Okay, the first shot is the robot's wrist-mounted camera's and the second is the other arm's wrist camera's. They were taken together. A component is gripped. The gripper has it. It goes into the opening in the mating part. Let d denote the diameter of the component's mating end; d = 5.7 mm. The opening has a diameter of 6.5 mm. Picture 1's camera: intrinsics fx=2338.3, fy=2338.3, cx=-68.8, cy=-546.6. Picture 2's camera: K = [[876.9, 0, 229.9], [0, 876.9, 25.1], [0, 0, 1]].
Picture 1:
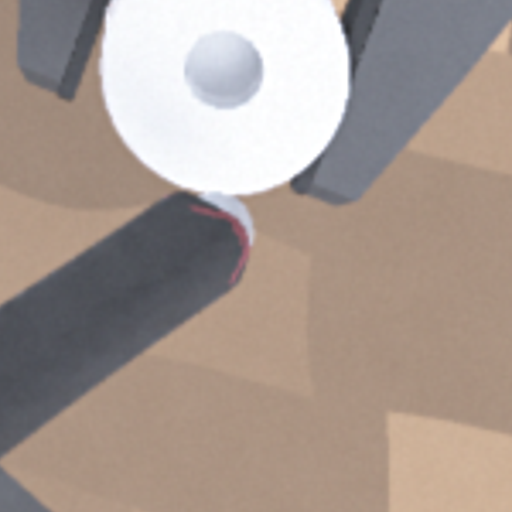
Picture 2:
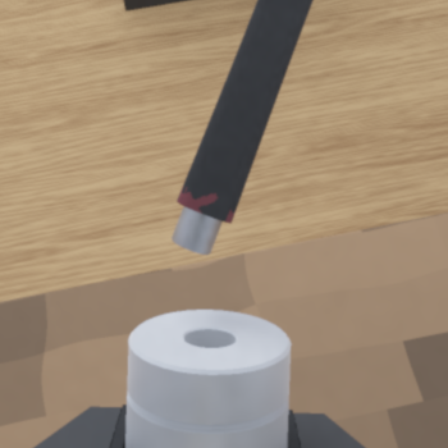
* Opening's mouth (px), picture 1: (224, 70)
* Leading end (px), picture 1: (219, 227)
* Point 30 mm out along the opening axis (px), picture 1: (235, 160)
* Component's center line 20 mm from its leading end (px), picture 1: (128, 290)
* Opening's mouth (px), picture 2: (210, 337)
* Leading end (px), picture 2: (190, 246)
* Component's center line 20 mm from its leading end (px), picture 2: (243, 109)
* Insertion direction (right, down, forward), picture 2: [-0.04, 1.00, 0.03]
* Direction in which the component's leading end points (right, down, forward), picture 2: [-0.36, 0.93, -0.07]
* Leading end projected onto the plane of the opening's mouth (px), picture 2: (188, 308)
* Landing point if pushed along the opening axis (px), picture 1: (217, 199)

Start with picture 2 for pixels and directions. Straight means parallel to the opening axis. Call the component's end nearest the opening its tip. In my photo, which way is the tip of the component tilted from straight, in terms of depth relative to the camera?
Toward the camera

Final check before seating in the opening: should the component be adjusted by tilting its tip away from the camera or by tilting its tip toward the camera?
It should be adjusted by tilting its tip 6° away from the camera.

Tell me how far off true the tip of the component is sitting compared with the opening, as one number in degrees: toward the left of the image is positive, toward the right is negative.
19°

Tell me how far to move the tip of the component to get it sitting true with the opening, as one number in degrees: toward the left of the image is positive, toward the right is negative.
-19°

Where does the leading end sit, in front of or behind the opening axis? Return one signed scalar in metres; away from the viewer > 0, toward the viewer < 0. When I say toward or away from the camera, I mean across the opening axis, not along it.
0.0100

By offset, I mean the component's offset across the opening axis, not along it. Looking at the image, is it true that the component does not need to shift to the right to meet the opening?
No

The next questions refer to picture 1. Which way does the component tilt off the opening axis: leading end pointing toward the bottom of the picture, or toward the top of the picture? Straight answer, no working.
Down

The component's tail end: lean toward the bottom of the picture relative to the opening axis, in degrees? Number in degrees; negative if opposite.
-2
